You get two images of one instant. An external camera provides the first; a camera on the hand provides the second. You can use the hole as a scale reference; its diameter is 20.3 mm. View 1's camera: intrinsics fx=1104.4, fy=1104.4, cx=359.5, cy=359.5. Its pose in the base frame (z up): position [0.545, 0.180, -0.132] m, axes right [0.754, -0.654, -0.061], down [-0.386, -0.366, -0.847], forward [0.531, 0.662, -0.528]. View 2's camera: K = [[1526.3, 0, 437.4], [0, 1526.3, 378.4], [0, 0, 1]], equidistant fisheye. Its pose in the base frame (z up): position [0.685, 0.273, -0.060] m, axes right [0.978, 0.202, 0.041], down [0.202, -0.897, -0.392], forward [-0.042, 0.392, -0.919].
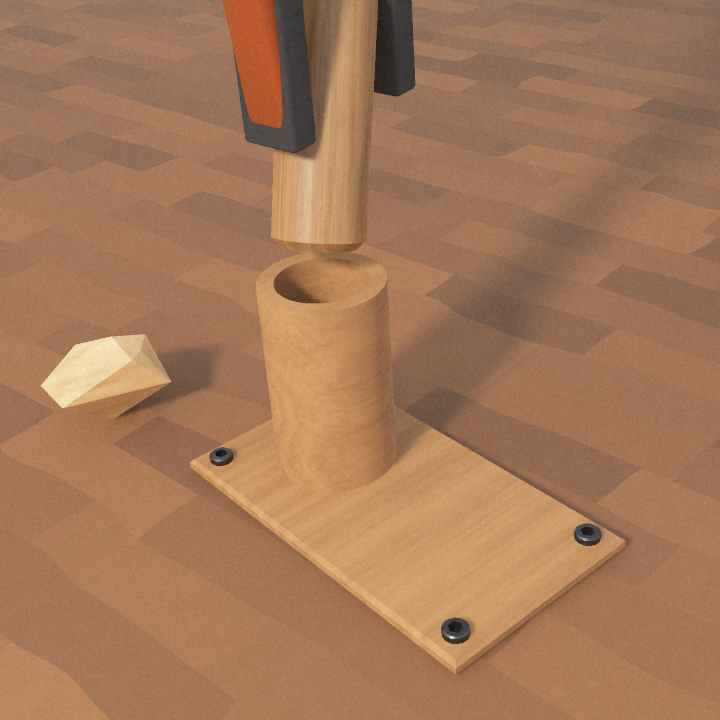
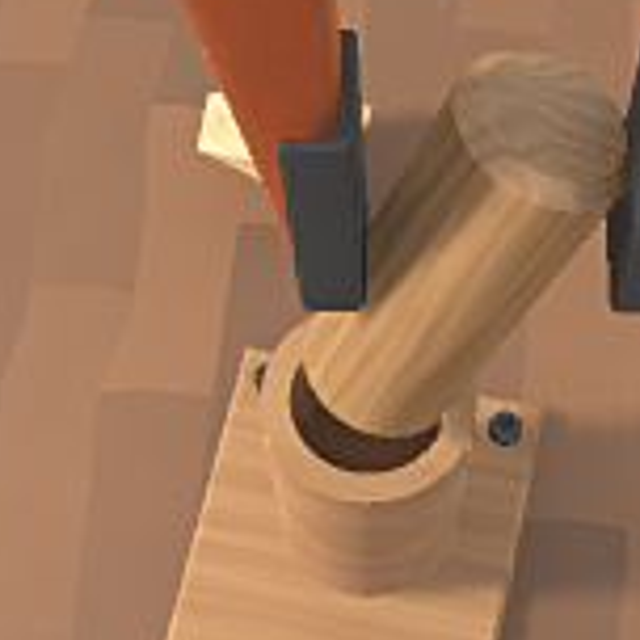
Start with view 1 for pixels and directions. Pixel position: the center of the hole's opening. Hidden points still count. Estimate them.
(321, 280)
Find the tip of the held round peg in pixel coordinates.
(318, 247)
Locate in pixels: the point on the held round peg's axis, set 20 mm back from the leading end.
(322, 150)
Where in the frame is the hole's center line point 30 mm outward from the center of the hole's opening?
(309, 144)
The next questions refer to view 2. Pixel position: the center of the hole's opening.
(368, 399)
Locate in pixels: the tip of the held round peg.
(374, 372)
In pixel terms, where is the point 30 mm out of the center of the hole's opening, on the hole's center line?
(368, 294)
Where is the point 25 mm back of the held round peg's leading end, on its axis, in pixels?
(450, 264)
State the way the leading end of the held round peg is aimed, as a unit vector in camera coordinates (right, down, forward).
[-0.37, 0.47, 0.80]
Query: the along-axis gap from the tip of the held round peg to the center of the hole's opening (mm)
7.1
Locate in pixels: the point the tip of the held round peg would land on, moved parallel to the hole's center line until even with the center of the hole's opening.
(374, 394)
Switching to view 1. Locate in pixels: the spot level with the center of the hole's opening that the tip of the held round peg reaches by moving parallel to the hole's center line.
(321, 278)
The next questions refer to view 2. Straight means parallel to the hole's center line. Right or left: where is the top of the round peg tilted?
right
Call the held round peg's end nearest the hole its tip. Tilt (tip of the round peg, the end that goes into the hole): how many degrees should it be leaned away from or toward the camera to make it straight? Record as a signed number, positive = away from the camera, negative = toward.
7°
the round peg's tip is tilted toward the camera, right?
yes
